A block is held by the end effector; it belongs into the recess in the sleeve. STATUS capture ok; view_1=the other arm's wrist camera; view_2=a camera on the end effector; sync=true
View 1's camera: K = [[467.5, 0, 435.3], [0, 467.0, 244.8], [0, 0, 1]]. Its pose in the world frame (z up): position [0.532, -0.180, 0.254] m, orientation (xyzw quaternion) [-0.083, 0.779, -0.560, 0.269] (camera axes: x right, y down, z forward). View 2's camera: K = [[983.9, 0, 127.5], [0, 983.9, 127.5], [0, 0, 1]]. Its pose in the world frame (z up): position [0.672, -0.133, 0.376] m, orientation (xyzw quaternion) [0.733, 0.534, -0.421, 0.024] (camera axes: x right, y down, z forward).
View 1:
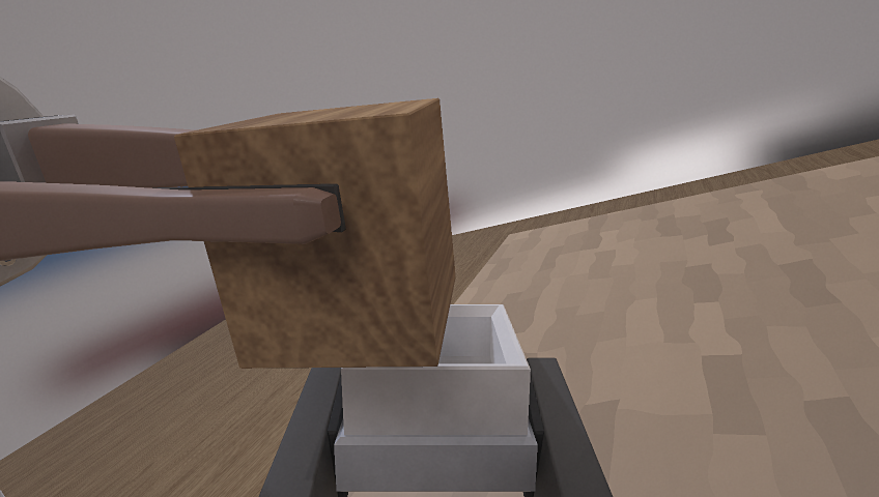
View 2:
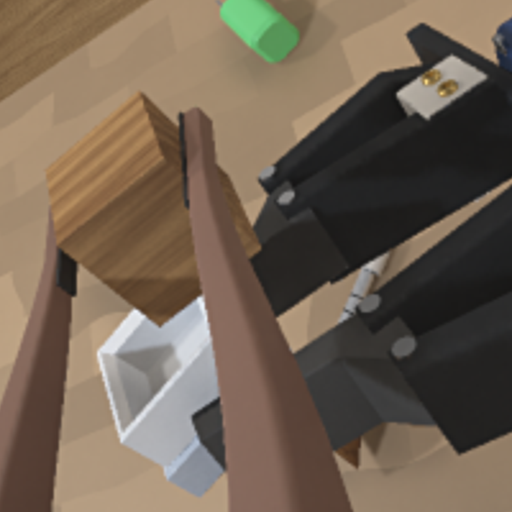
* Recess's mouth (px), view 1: (435, 330)
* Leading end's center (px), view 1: (363, 317)
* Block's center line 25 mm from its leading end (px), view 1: (333, 144)
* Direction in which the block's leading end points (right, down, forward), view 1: [0.10, 0.94, 0.34]
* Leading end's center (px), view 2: (196, 249)
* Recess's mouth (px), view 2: (152, 341)
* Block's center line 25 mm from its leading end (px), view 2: (113, 175)
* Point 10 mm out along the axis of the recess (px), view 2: (117, 319)
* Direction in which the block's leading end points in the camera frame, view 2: [0.65, 0.60, 0.47]
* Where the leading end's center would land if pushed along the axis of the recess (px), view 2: (241, 279)
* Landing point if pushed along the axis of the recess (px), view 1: (366, 395)
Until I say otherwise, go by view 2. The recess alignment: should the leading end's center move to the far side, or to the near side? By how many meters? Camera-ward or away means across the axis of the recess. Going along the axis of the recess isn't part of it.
Far side, 0.018 m
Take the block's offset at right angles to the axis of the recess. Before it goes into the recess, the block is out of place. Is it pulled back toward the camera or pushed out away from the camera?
Pulled back
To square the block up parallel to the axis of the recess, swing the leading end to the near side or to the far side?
Near side
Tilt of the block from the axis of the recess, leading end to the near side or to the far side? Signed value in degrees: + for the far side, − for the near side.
7.7
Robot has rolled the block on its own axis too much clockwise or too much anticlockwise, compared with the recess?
clockwise
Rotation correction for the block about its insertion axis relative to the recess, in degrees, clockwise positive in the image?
-7.5
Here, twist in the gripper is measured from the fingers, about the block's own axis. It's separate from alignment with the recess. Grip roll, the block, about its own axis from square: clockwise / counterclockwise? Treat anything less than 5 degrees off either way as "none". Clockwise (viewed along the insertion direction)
Counterclockwise
